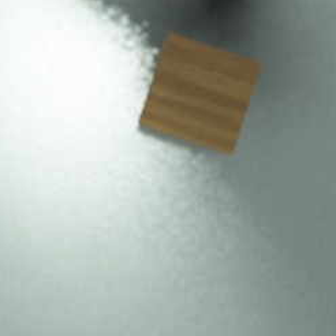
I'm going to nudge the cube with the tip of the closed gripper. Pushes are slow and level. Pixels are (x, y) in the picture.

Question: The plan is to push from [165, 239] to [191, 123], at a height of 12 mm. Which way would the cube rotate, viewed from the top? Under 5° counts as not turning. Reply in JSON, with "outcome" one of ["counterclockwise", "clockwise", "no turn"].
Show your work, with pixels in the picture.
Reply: In the picture, it goes mostly up.
The center of mass is at [196, 95].
The push's line passes through the center of mass.
Pushing up, through the center of mass, slides it with almost no turn.
Answer: {"outcome": "no turn"}
